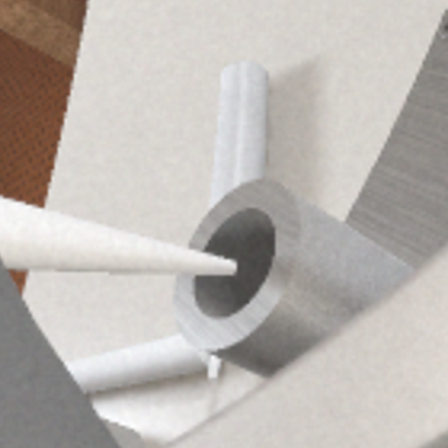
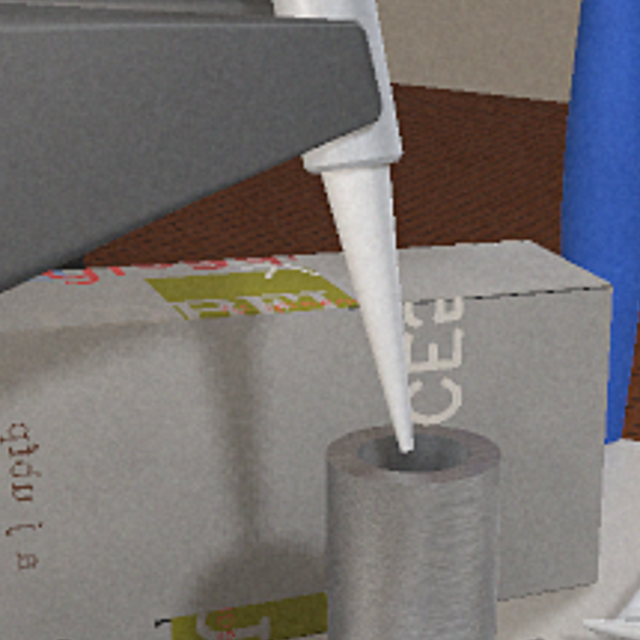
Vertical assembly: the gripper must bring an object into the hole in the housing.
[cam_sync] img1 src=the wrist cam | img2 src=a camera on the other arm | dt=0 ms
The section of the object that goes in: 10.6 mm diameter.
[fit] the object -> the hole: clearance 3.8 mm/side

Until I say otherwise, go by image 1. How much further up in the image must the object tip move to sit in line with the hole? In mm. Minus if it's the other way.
0.7
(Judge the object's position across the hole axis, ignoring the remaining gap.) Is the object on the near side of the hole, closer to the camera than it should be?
Yes
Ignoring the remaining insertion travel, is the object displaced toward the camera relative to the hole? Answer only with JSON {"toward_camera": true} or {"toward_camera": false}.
{"toward_camera": true}
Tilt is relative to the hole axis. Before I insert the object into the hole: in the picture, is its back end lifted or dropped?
Dropped
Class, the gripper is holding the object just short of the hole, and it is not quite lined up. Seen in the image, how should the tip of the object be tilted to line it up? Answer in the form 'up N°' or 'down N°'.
down 15°
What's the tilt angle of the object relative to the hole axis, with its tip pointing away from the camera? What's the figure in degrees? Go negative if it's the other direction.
3
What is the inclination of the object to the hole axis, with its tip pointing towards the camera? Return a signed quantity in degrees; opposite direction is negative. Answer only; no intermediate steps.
-3
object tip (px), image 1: (232, 267)
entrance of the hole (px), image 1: (233, 263)
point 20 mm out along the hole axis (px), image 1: (136, 212)
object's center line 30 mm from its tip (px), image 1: (63, 243)
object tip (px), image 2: (407, 450)
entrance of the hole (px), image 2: (414, 452)
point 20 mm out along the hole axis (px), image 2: (415, 335)
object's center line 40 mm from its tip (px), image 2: (362, 205)
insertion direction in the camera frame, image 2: [-0.08, 0.94, 0.33]
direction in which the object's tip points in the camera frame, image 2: [0.14, 0.97, 0.19]
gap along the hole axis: 0.4 mm
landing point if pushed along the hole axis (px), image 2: (407, 452)
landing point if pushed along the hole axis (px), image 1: (234, 268)
